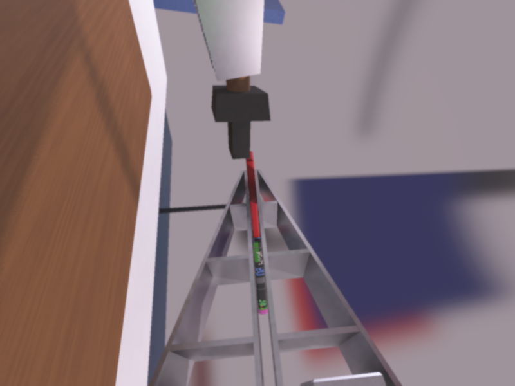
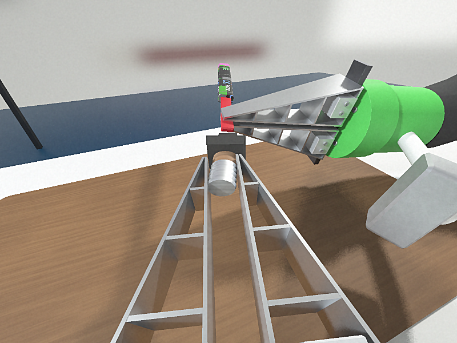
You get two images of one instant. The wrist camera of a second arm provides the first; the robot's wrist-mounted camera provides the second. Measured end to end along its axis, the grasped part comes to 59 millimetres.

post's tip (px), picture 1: (249, 154)
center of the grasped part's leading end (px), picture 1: (238, 152)
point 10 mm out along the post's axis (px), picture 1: (247, 136)
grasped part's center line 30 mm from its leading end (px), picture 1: (238, 84)
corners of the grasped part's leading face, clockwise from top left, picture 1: (228, 148), (244, 147), (250, 158), (232, 159)
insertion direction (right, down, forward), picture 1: [0.05, 0.77, 0.63]
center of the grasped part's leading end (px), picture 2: (228, 137)
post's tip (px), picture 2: (227, 130)
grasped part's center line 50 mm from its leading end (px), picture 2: (222, 177)
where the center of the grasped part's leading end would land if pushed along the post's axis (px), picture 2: (228, 136)
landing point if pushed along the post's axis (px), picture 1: (239, 156)
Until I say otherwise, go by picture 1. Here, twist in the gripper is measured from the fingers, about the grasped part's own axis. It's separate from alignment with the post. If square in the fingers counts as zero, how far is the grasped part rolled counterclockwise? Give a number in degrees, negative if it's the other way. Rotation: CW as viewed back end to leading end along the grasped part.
-1
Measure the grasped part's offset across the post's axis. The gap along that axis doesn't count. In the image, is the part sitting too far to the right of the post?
No
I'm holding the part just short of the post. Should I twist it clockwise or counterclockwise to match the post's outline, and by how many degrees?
Clockwise, 9 degrees.
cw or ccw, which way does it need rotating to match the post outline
cw
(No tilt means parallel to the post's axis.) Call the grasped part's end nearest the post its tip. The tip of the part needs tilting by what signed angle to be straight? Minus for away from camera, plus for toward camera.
-6°
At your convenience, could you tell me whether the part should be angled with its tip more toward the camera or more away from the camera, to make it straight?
Away
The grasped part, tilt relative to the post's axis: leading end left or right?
left
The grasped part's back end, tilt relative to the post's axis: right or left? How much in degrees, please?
right, 6°
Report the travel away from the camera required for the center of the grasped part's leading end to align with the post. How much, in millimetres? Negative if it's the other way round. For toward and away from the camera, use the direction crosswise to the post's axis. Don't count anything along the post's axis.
0.9
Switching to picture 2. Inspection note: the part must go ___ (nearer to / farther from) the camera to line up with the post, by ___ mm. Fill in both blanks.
Nearer to, 5.1 mm
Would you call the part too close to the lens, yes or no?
No
